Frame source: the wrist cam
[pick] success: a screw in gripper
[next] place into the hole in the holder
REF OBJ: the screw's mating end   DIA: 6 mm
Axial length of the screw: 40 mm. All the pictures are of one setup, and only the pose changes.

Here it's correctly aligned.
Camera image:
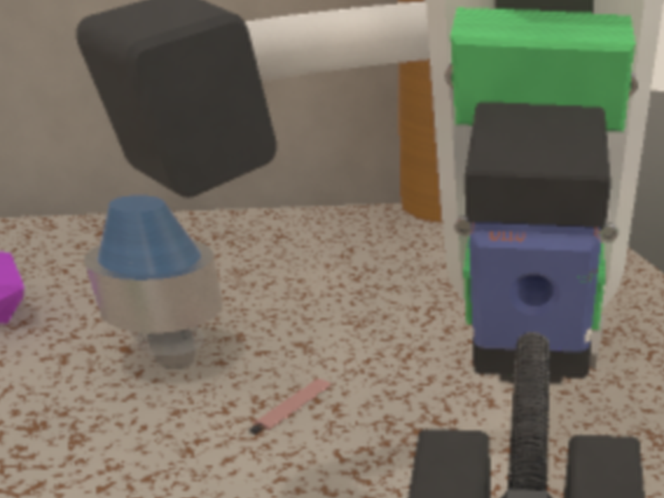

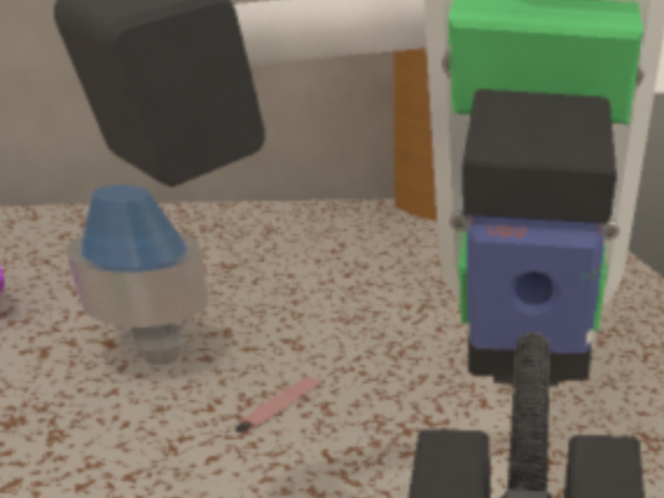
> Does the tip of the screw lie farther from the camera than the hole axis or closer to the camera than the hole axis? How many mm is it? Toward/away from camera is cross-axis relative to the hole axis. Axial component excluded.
farther, 4 mm
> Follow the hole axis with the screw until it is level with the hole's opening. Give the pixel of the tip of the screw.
[534, 312]

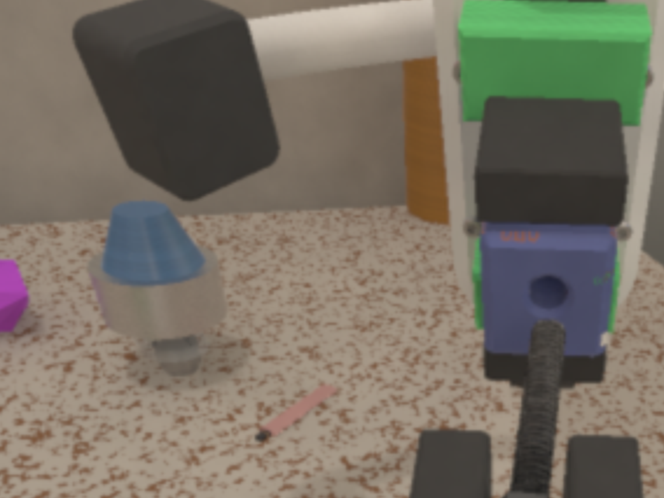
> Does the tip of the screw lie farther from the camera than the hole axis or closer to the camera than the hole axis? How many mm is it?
0 mm
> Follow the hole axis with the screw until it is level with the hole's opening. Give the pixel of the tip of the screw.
[549, 298]

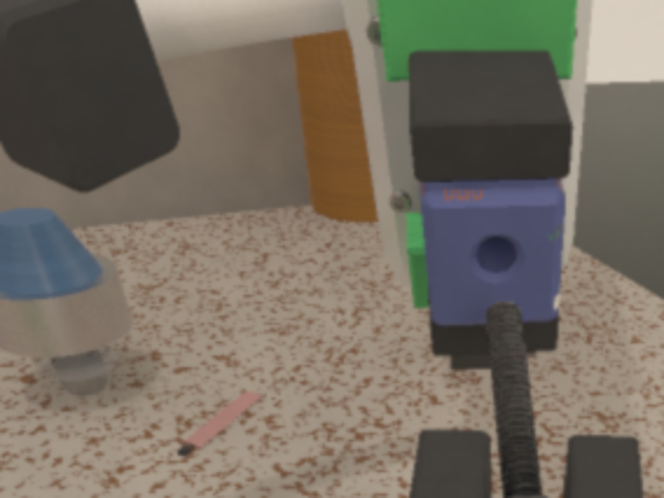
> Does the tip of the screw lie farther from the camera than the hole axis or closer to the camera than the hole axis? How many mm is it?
farther, 4 mm
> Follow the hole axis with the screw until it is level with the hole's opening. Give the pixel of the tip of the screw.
[498, 279]

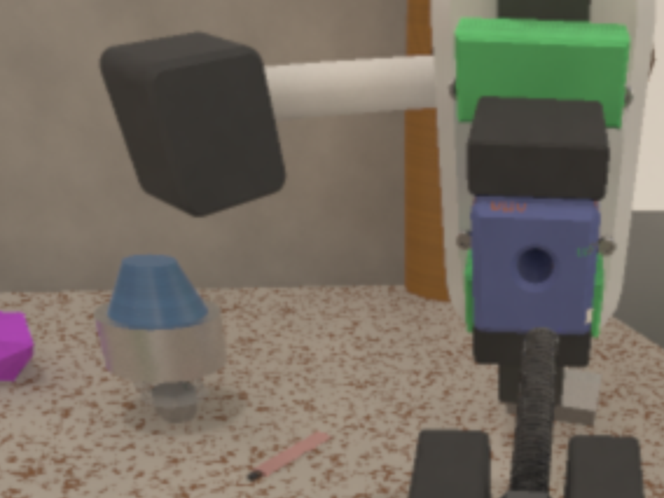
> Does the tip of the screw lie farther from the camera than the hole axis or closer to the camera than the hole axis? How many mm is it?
farther, 4 mm
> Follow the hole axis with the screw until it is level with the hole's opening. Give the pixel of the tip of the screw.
[542, 289]

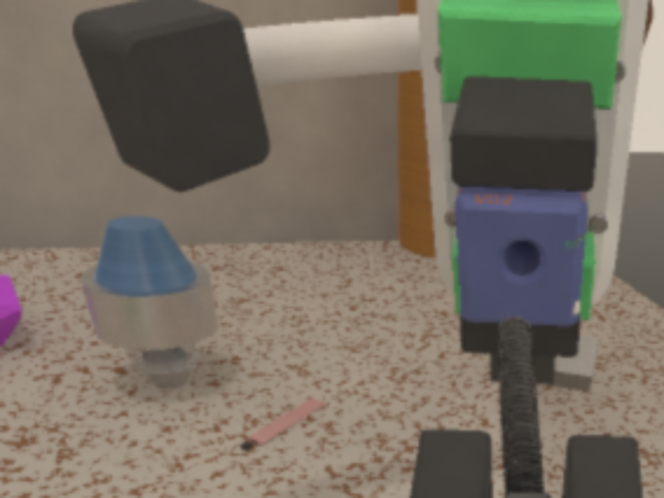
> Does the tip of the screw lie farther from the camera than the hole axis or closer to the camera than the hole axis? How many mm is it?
farther, 3 mm
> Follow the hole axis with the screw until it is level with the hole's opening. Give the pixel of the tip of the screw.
[517, 274]
